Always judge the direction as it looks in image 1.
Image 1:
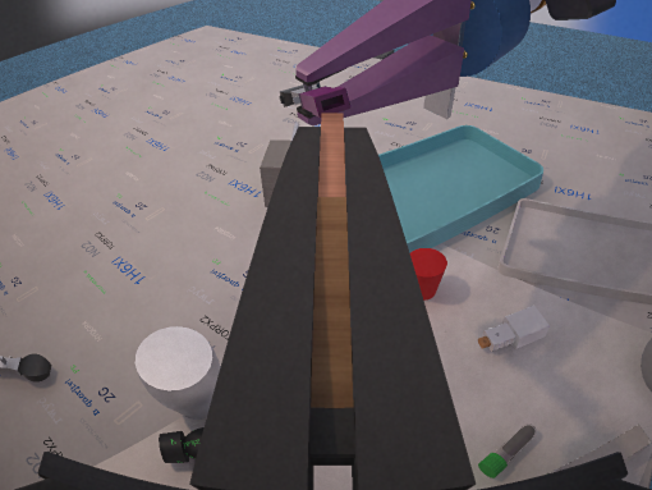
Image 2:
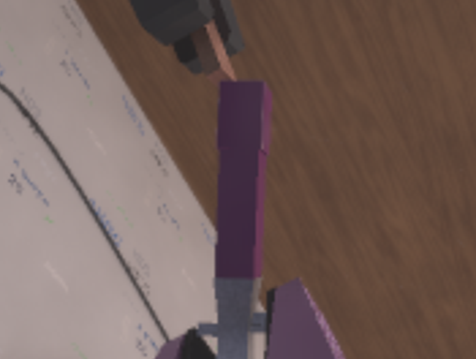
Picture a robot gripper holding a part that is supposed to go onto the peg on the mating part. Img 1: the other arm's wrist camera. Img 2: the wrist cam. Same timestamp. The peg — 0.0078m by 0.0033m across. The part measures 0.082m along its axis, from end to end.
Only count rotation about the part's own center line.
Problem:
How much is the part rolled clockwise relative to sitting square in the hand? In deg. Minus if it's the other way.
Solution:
-8.7
